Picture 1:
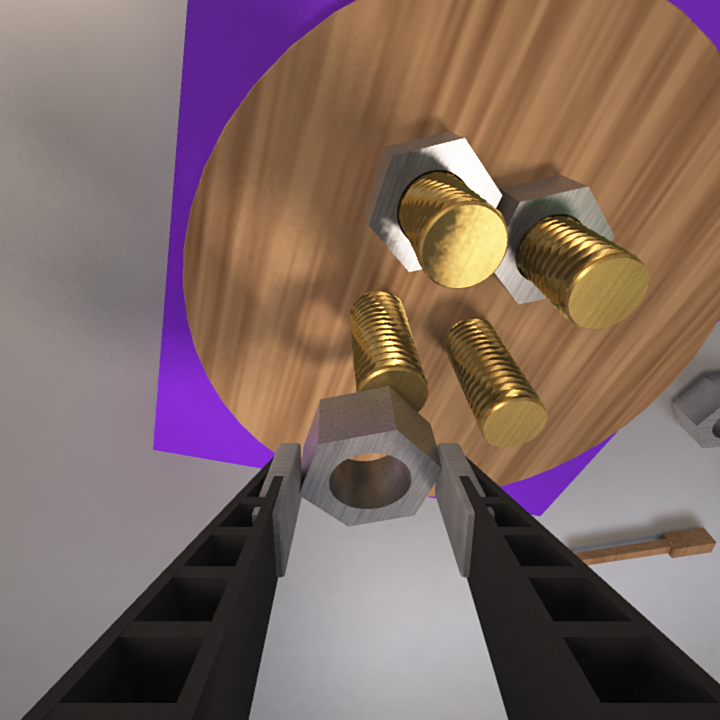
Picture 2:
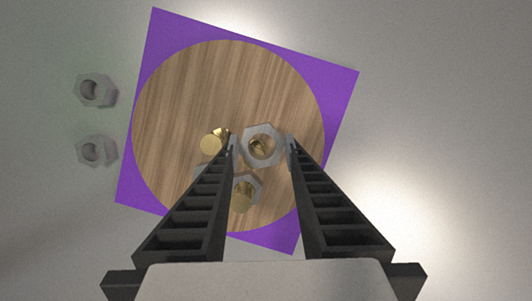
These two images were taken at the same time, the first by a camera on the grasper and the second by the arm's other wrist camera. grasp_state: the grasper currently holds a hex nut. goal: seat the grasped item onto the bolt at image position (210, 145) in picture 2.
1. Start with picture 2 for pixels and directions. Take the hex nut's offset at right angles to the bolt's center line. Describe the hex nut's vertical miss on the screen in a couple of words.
Too far up
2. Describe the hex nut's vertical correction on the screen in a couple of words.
Move it down
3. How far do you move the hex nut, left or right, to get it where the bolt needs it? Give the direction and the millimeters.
43.0 mm left
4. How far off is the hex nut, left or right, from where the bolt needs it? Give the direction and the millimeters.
43.0 mm right
